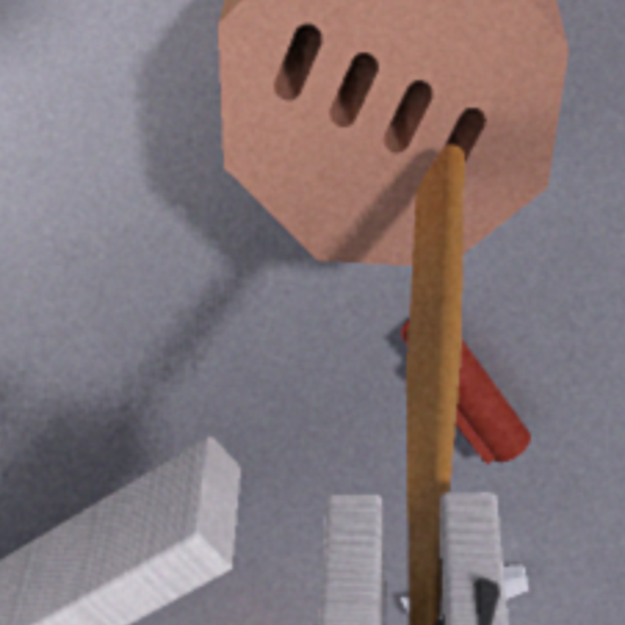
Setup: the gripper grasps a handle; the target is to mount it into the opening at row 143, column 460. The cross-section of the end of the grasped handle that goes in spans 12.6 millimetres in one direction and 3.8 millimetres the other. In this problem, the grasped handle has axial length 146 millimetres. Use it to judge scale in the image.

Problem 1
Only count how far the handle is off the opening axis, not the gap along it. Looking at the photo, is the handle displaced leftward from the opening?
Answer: Yes
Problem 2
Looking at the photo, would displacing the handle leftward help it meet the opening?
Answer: No
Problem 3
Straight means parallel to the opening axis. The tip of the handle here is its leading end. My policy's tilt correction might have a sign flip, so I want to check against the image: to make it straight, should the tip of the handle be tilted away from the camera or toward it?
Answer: The tip should be tilted away from the camera.
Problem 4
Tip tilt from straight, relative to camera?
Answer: 6° toward the camera.
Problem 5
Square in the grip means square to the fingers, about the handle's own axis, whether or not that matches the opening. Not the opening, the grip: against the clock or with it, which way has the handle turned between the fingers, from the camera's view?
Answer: with
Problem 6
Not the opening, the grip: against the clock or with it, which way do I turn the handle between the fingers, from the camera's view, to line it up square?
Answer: against
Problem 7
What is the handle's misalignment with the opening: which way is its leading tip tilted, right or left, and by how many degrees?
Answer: Right, 3 degrees
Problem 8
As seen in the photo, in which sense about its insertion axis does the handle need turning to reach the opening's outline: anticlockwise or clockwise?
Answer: anticlockwise
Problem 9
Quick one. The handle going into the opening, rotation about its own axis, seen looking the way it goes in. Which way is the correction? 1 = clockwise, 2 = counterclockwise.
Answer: 2
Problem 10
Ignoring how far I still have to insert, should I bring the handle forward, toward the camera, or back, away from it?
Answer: I should bring it forward.
